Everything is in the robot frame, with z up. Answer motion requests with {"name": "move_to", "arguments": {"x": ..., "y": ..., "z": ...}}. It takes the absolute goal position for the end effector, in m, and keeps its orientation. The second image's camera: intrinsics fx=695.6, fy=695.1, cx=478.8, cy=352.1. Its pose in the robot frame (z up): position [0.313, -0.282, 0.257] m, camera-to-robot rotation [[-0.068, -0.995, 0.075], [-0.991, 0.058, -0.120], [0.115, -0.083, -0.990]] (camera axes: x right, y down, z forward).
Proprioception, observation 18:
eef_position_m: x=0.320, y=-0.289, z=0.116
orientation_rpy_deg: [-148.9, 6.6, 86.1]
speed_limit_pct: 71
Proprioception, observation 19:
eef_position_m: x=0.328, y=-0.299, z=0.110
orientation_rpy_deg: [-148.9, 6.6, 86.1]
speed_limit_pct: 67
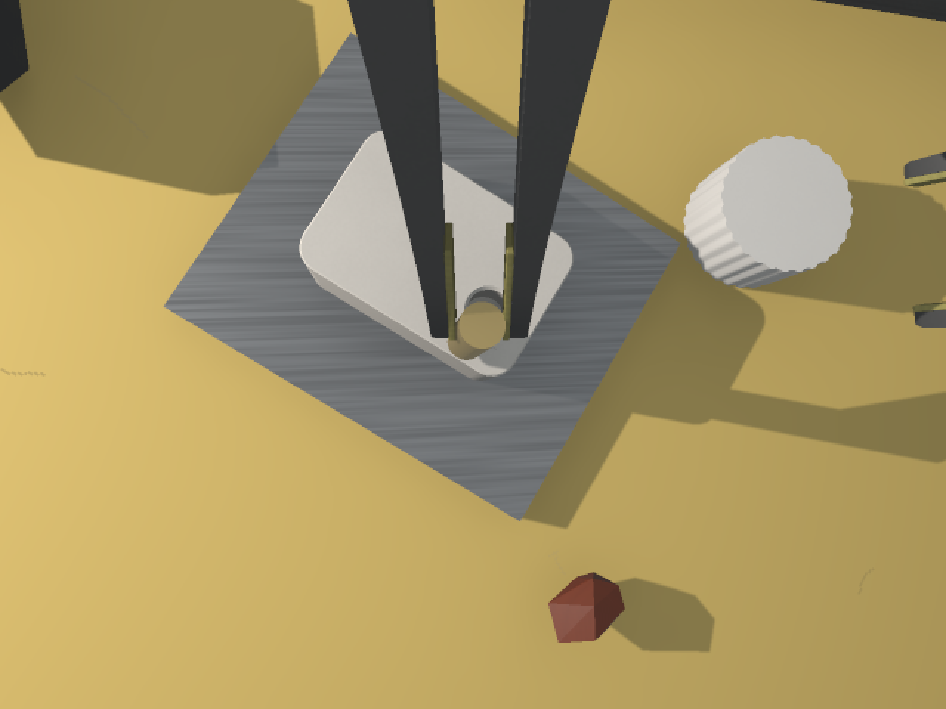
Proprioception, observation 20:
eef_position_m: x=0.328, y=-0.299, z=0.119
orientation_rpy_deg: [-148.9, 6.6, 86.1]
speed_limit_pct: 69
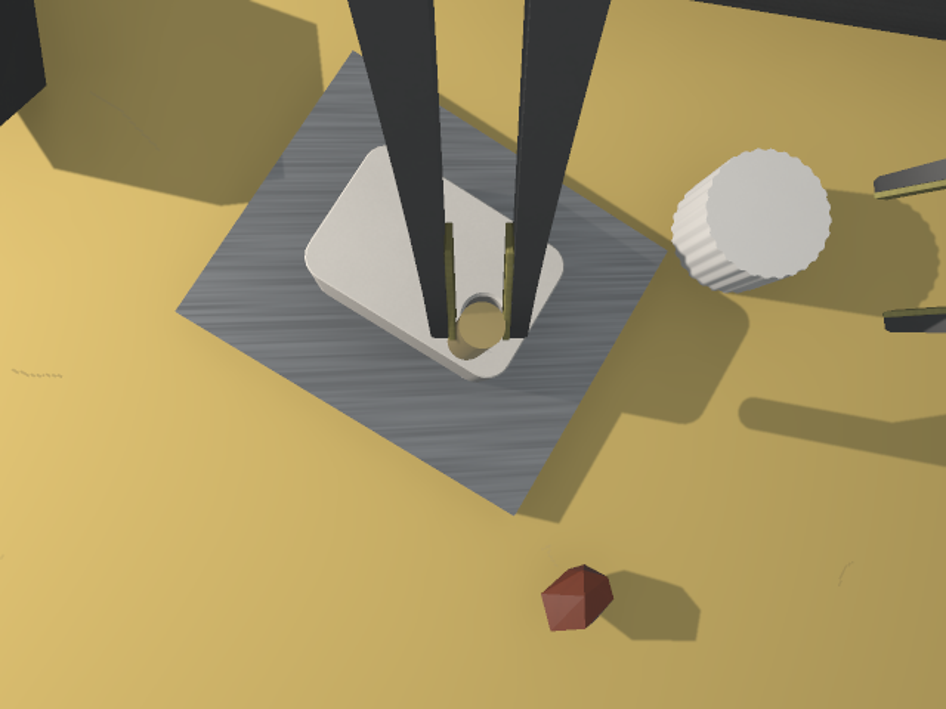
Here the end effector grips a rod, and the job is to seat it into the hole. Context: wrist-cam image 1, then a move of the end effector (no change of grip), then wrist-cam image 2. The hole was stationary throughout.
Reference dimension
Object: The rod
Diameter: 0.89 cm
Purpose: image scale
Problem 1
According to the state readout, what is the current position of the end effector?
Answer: x=0.328, y=-0.299, z=0.119
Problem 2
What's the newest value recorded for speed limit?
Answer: 69%
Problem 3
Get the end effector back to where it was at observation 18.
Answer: {"name": "move_to", "arguments": {"x": 0.320, "y": -0.289, "z": 0.116}}
